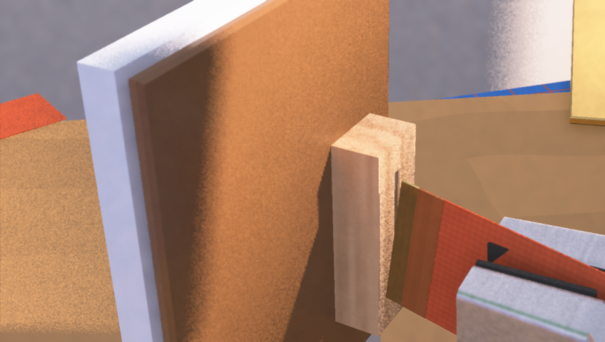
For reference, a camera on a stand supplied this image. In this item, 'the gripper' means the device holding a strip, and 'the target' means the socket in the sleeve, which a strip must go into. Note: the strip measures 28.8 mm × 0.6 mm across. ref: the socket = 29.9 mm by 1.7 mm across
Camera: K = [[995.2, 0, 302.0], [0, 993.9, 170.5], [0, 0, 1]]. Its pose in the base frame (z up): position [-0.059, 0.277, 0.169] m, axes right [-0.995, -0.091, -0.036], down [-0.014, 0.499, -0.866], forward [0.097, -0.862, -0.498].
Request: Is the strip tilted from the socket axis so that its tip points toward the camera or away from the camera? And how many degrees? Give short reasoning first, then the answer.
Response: If it were straight, the strip would be seen about 68° from end-on
It's seen about 65° from end-on
Its tail end leans 68 - 65 = 3° toward the camera, so its tip points away from the camera
So: away, 3°
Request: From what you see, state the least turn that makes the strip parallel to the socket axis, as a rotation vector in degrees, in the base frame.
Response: [2, 4, 9]
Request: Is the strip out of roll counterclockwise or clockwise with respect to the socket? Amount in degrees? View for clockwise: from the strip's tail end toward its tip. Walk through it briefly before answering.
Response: Across its tip, its midline runs from (386, 294) to (402, 182)
Matched to the socket, that would run from (388, 292) to (399, 184)
So it's rolled about 3° clockwise
So: clockwise, 3°
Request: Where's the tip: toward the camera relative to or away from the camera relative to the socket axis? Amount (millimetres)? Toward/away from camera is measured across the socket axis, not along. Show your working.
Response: Tip at (394, 240), socket at (396, 232)
Gap along the axis ≈ 2.7 mm
Pushed straight in, it lands at (382, 237)
Its miss has a component of 12.5 px toward the camera
Scale that way ≈ 1.83 px/mm
Offset = 12.5 / 1.83 = 6.8 mm
So: toward, 6.8 mm
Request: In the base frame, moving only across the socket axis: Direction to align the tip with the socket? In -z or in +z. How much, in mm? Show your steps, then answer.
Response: Move down in the image ≈ -1.7 mm, along [0.27, 0.54, -0.80]
Move away from the camera ≈ 6.8 mm, along [-0.36, -0.72, -0.60]
z: -1.7 × -0.8 + 6.8 × -0.6 = -2.7 mm
So: -z, 2.7 mm
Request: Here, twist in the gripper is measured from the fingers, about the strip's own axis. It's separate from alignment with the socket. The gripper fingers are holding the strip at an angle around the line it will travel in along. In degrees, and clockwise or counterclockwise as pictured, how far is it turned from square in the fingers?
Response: 7 degrees, clockwise
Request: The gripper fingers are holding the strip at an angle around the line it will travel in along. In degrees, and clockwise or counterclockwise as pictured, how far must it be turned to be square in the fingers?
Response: 7 degrees, counterclockwise
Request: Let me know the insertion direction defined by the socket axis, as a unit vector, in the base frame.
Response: [0.89, -0.45, 0.00]
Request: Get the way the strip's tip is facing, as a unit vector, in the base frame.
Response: [0.82, -0.57, 0.09]
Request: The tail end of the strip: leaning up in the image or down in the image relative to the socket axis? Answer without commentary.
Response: down
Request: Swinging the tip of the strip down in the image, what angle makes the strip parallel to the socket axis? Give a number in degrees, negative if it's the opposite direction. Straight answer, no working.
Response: 9
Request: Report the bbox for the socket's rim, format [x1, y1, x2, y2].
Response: [394, 169, 399, 291]
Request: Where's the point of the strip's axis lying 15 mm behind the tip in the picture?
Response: (456, 271)
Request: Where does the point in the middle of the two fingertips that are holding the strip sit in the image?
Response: (482, 290)
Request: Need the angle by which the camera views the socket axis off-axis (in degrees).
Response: 68°
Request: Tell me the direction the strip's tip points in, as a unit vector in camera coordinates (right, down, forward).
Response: [-0.76, -0.37, 0.53]
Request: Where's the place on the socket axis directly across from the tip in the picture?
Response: (408, 236)
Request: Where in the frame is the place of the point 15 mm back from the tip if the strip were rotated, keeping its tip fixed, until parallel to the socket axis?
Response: (462, 260)
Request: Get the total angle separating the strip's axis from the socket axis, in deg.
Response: 10°
